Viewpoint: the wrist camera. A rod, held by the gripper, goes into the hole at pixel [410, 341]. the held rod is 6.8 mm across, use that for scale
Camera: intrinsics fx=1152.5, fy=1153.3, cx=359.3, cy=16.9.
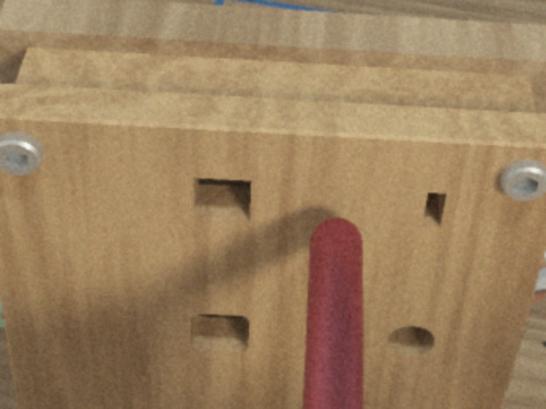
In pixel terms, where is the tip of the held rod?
(336, 224)
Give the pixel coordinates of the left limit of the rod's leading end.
(324, 224)
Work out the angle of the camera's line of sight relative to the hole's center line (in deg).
53°
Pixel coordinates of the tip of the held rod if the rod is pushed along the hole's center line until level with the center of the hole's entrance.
(336, 211)
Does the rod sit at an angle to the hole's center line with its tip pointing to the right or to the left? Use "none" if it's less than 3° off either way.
none
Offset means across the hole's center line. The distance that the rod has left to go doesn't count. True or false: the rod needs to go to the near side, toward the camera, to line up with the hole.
False
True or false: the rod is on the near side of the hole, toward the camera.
True
